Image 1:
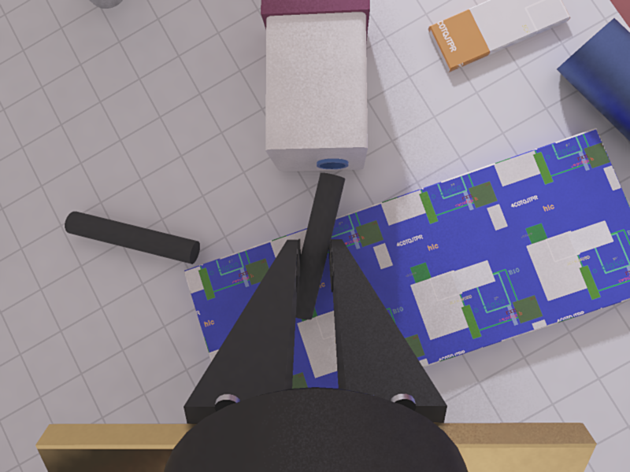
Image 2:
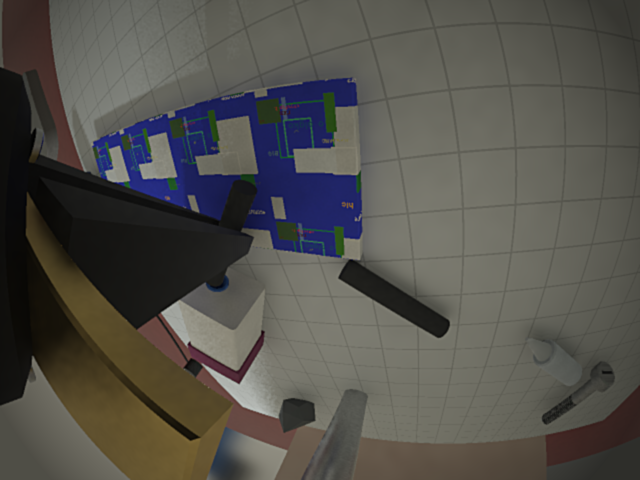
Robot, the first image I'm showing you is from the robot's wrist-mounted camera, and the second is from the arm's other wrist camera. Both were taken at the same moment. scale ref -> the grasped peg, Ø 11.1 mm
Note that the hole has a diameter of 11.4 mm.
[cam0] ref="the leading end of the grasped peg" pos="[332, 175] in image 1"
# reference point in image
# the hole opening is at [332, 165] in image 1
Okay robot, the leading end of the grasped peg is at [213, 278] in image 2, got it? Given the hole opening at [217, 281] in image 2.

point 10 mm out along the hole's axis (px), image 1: [332, 188]
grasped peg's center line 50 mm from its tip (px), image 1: [305, 289]
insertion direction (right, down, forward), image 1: [0.00, -1.00, 0.08]
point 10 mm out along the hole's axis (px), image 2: [216, 269]
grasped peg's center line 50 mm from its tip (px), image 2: [237, 208]
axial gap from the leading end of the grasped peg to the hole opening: 5.1 mm
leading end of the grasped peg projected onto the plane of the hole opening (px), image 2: [214, 284]
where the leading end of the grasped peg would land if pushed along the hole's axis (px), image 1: [332, 164]
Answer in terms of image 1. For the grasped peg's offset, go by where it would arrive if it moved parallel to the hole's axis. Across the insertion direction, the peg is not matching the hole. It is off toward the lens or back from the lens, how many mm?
Toward the lens, 2.9 mm.
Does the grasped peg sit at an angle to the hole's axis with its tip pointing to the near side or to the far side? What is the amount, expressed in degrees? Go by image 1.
near side, 5 deg
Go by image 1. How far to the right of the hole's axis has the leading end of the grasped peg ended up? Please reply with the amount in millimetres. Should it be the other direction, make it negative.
0.1
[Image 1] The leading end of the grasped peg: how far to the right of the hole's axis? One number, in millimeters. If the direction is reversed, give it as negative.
0.1
